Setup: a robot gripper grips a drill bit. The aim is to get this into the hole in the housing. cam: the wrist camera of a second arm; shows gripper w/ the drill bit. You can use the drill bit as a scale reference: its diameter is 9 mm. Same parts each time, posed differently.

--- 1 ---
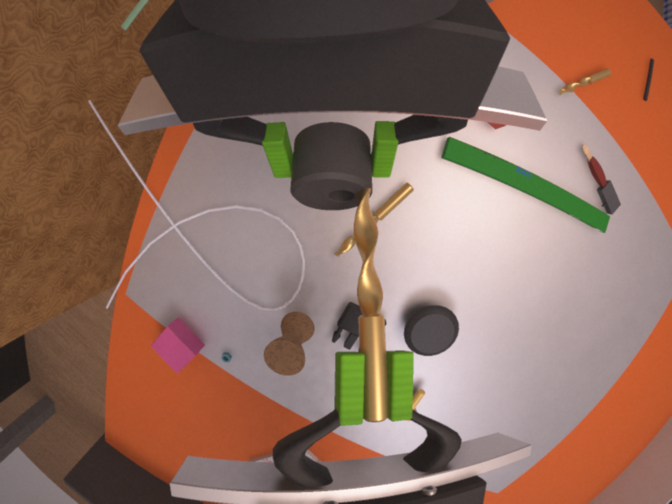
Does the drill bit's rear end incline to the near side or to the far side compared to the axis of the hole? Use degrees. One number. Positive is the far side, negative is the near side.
1

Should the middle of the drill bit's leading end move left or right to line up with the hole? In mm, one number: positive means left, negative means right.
8.2

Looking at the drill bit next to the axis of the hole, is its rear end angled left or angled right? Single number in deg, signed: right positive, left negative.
3

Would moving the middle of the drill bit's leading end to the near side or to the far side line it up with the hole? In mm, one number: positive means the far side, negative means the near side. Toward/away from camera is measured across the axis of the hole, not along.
3.9

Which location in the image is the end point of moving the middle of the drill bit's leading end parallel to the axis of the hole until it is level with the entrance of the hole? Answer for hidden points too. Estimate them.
(362, 192)

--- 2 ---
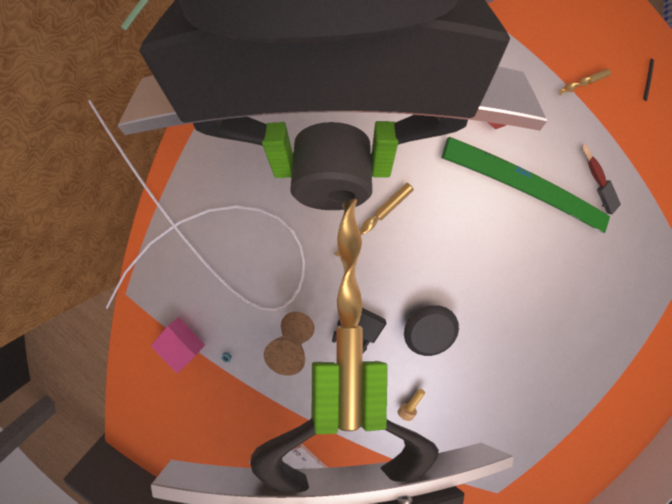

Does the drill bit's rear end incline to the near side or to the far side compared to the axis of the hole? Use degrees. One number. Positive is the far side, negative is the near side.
1

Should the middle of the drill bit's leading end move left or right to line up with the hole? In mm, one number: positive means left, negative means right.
3.0

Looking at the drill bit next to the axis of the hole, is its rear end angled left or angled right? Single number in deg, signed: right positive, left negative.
0

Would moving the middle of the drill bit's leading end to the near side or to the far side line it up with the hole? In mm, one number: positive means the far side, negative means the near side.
2.6

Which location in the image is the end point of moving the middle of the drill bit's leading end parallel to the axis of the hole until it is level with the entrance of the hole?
(349, 193)

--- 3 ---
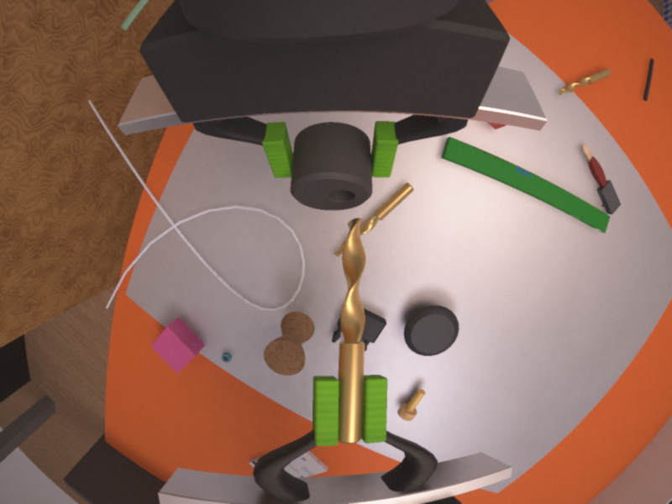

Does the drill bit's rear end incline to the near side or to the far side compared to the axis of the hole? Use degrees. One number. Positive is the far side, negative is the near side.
-2

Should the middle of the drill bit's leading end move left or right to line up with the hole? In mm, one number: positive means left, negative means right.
5.0

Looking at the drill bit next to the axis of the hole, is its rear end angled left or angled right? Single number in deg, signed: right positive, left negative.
-1

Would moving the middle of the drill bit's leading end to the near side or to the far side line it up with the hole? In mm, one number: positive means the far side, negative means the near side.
-2.9

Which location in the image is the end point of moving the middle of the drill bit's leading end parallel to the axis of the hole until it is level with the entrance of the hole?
(354, 199)

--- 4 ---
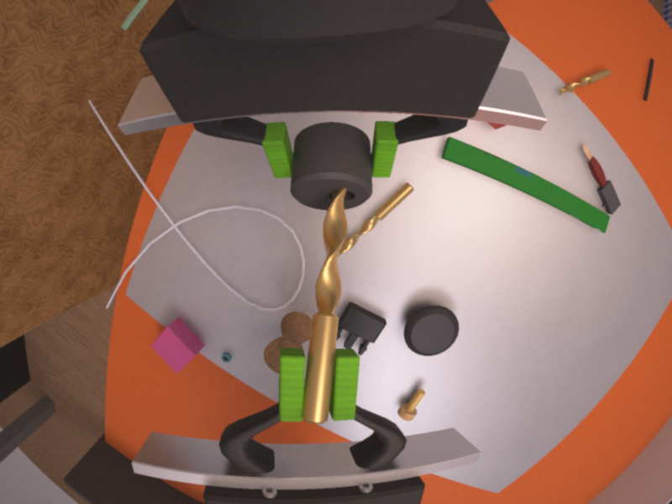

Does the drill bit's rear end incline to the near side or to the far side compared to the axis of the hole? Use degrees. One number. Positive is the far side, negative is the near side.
-1

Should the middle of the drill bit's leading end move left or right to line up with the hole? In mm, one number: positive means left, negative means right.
-0.9

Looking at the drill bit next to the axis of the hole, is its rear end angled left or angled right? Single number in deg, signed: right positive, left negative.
-5

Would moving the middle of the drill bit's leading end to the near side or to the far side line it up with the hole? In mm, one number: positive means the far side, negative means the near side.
4.6

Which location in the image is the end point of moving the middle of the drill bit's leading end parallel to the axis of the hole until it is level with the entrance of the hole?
(339, 191)
